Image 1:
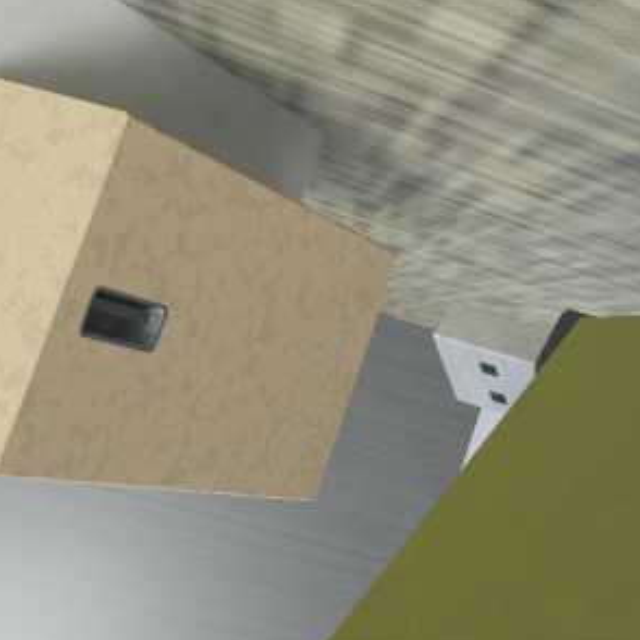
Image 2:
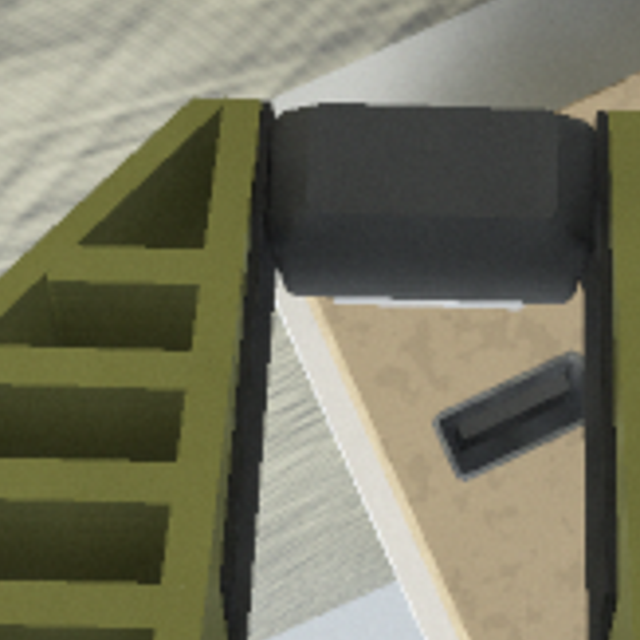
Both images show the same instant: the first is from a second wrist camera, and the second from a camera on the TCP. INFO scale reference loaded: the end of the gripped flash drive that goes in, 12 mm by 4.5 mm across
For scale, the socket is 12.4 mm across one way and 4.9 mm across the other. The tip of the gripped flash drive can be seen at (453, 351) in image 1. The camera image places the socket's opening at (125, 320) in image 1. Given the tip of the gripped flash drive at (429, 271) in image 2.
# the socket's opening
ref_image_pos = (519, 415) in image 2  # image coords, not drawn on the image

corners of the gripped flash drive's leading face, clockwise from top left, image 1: (451, 299), (474, 366), (455, 400), (430, 334)
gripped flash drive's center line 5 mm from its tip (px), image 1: (497, 364)
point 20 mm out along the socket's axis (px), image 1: (274, 367)
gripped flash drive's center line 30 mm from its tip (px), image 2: (433, 171)
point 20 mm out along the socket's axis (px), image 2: (530, 385)
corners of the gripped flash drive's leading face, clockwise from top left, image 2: (336, 233), (525, 239), (523, 310), (333, 304)
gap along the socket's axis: 41.8 mm
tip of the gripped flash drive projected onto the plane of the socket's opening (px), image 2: (427, 358)
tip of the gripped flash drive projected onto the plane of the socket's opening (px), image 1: (120, 251)
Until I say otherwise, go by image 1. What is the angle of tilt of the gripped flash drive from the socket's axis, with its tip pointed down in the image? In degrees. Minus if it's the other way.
0.0
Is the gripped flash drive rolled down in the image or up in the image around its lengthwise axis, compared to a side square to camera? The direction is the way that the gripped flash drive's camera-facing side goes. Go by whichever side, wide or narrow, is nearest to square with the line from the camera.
up
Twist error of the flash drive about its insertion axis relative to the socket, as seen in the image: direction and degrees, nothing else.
clockwise 26.7°
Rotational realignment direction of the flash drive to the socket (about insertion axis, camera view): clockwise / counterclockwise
counterclockwise
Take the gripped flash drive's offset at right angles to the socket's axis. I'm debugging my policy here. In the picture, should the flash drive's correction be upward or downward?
Downward
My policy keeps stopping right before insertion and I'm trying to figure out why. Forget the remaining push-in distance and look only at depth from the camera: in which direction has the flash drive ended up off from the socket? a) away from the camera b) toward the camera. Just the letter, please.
b
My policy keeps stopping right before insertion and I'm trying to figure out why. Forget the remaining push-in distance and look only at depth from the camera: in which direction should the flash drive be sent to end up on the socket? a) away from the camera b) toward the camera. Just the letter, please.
a
